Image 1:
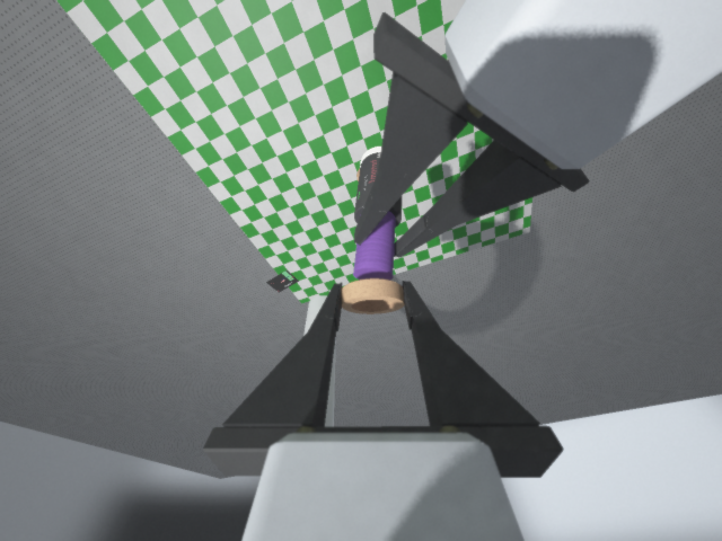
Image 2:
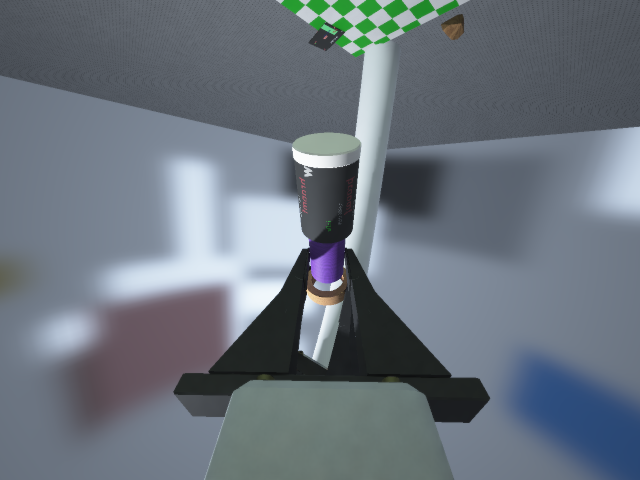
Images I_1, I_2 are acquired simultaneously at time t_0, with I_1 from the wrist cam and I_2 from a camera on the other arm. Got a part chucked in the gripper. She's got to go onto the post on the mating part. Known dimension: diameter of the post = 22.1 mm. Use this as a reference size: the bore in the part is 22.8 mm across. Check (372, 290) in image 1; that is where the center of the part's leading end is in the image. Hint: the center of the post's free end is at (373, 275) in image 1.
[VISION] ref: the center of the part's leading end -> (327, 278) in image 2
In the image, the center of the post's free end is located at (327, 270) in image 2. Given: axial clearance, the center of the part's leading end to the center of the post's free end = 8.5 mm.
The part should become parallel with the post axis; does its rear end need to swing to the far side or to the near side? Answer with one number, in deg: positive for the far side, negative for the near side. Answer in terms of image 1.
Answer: 1.4

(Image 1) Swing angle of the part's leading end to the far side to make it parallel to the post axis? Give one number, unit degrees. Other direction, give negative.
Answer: -1.4

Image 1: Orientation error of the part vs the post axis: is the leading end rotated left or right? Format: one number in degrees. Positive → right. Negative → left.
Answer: -6.0

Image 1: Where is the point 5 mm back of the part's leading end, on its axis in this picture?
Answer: (372, 299)

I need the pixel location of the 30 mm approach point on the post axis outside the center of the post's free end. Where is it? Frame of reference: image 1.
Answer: (368, 330)

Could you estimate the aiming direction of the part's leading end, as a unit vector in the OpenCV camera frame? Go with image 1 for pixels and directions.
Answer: [-0.01, -0.91, 0.42]

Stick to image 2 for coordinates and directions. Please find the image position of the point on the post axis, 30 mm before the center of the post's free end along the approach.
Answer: (327, 295)

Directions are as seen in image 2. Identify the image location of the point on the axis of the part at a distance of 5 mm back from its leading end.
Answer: (328, 283)

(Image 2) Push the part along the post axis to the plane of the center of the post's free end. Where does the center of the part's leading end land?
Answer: (327, 270)

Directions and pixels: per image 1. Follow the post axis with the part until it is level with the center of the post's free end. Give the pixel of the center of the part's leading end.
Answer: (373, 275)

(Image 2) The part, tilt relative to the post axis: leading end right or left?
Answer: Left

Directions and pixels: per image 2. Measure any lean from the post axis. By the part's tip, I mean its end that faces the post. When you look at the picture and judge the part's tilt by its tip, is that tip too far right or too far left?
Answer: The tip is too far left.
